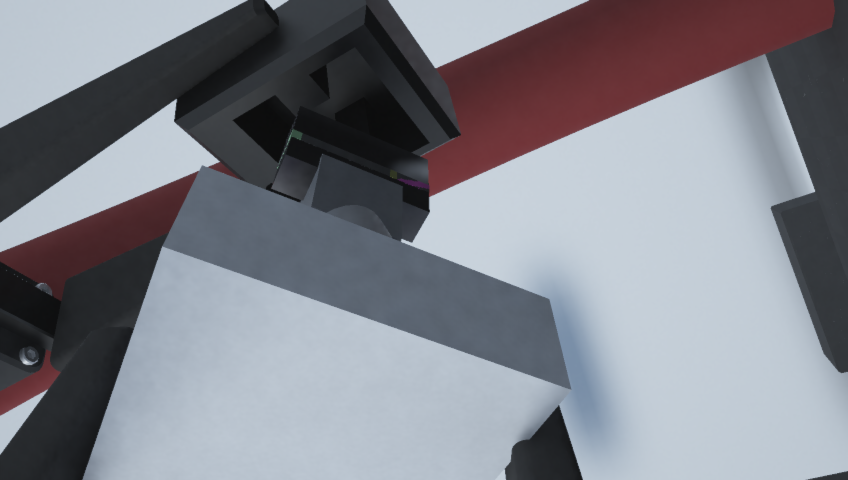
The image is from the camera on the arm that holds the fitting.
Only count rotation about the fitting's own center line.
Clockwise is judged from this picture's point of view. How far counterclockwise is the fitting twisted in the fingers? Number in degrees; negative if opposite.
-26

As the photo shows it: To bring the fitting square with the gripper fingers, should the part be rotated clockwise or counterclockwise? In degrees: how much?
26 deg counterclockwise
